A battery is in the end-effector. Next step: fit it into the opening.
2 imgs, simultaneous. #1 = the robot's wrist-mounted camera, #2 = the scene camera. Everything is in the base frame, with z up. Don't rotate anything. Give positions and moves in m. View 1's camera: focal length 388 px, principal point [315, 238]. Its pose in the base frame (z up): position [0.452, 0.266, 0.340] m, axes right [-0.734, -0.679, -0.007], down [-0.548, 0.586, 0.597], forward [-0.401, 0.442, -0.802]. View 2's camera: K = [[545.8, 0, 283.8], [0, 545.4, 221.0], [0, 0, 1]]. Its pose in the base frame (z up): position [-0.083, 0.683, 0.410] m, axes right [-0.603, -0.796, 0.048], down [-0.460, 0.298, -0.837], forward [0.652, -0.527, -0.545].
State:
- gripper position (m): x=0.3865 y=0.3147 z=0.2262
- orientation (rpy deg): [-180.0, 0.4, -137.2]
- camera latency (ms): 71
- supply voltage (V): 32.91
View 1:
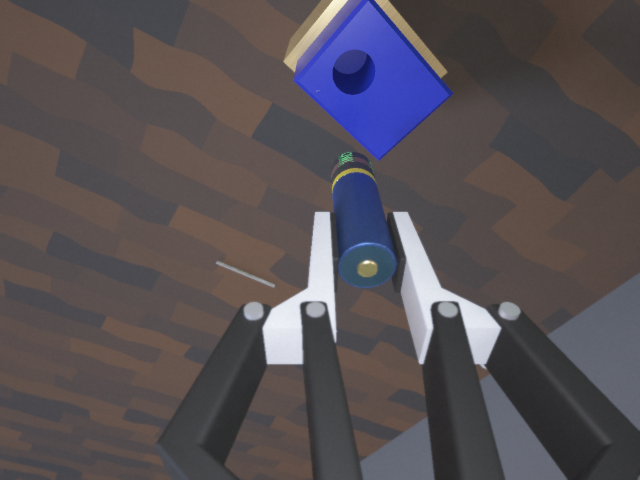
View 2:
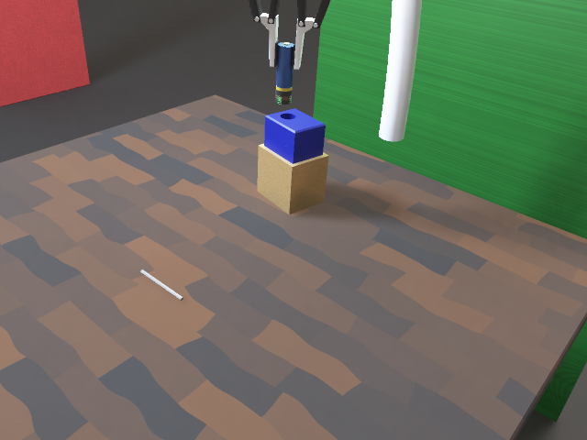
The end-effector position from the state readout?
x=0.3865 y=0.3147 z=0.2262

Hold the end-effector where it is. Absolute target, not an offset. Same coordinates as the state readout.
x=0.3865 y=0.3147 z=0.2262
